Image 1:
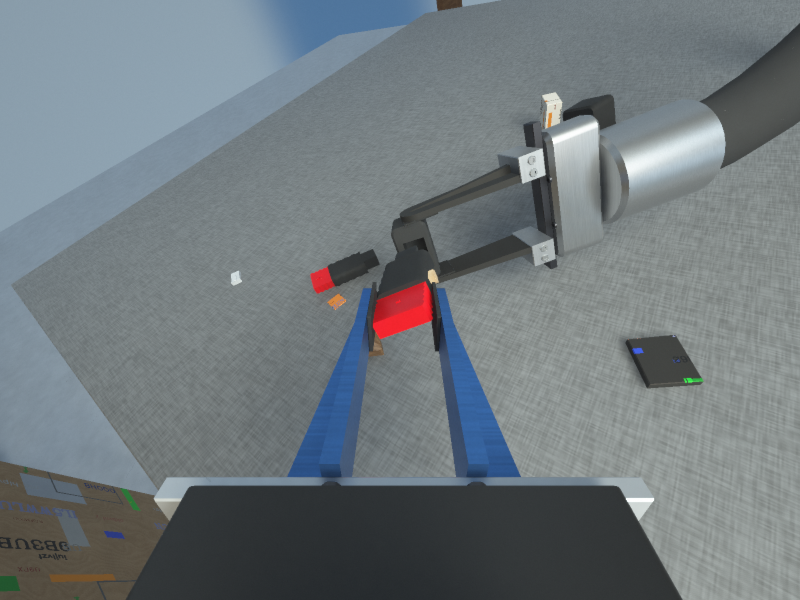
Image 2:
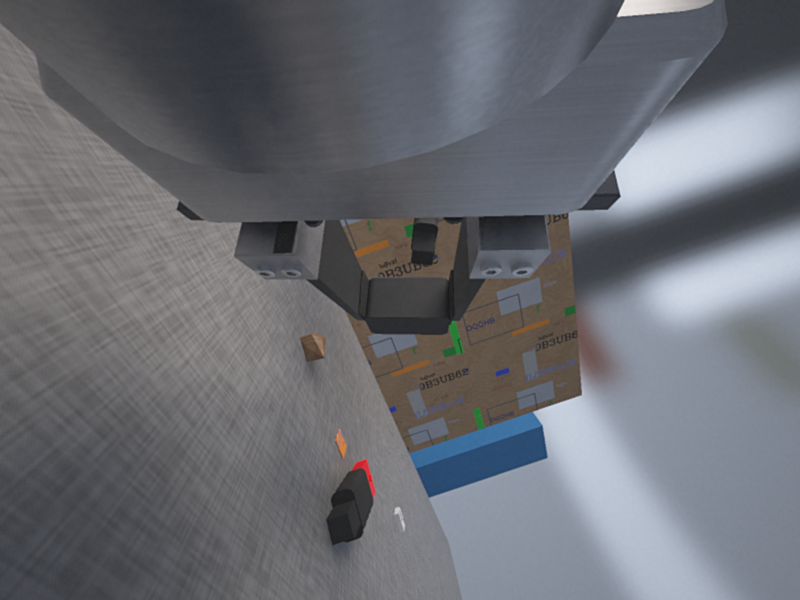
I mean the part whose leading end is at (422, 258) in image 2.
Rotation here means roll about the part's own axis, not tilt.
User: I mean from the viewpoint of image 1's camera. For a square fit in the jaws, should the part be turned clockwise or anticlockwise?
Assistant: clockwise
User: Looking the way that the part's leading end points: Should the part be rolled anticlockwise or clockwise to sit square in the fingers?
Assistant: clockwise
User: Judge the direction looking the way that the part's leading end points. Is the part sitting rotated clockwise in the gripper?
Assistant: no
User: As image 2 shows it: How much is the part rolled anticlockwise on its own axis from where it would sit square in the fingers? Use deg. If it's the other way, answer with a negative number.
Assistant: -25
